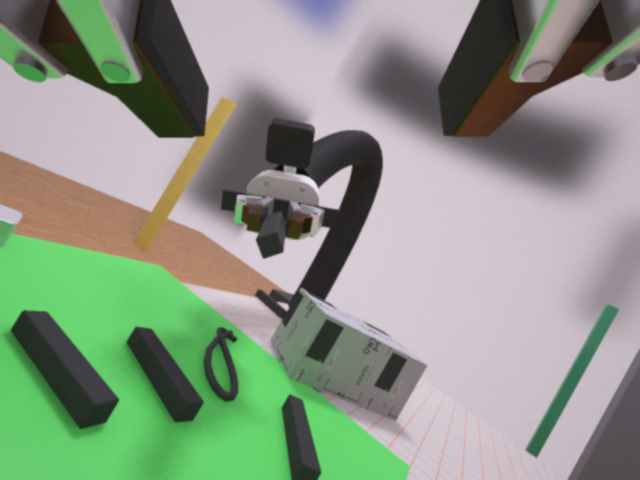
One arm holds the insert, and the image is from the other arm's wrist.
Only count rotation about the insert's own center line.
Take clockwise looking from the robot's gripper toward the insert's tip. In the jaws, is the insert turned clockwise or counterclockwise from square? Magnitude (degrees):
clockwise, 28°
